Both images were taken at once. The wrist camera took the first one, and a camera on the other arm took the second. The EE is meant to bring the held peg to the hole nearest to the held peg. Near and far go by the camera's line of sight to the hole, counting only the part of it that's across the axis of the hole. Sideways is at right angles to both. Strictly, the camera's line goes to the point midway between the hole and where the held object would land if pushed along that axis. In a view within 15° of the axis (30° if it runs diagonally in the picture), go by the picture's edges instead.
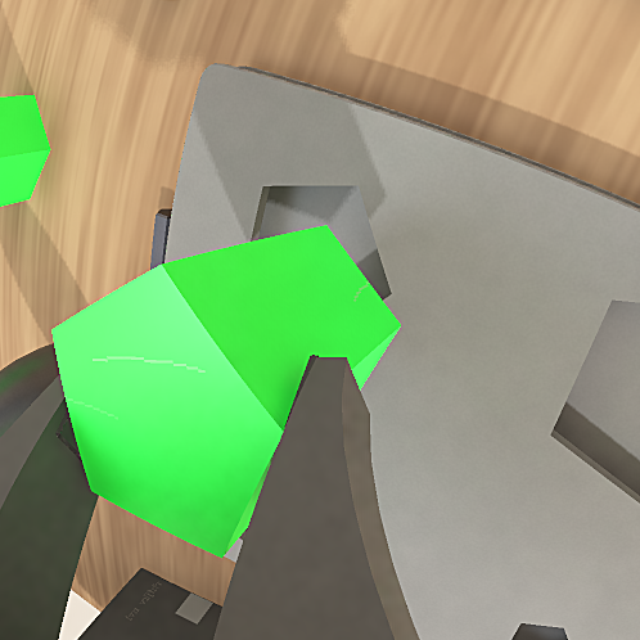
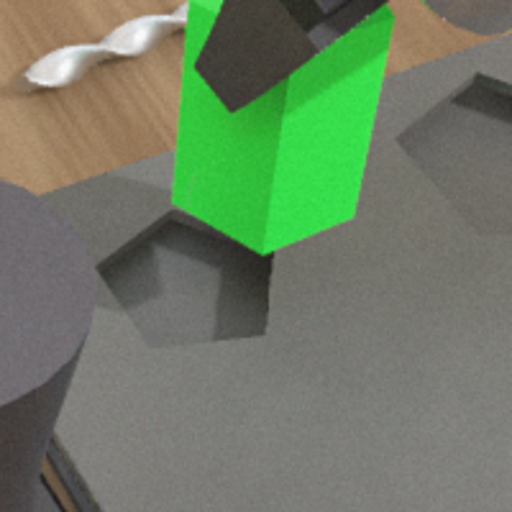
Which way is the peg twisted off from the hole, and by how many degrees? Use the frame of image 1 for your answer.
Counterclockwise, 22°
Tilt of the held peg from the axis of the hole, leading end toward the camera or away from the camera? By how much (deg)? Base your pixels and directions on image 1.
Away, 6°
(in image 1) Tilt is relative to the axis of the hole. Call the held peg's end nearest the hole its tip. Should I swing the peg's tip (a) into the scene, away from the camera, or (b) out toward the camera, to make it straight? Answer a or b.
b
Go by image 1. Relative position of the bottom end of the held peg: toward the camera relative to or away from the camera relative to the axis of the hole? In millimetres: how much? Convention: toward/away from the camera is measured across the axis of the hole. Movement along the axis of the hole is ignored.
Toward, 7.3 mm
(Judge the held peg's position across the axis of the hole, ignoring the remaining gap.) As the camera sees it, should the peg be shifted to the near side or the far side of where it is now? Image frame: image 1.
the far side
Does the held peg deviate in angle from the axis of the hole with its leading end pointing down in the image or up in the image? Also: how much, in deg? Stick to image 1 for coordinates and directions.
Down, 2°
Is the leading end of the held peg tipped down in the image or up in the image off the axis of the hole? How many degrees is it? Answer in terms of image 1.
Down, 2°
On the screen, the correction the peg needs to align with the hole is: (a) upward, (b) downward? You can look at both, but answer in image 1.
(a) upward
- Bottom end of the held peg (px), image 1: [304, 325]
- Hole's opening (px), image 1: [310, 260]
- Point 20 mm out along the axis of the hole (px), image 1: [265, 281]
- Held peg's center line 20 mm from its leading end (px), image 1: [254, 355]
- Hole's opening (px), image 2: [191, 280]
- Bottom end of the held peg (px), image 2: [262, 190]
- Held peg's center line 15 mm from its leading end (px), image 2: [271, 133]
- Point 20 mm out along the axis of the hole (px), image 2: [199, 218]
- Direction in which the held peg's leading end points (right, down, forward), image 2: [-0.07, 0.67, 0.74]
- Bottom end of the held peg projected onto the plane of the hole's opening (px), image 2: [248, 268]
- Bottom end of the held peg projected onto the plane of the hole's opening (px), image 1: [356, 291]
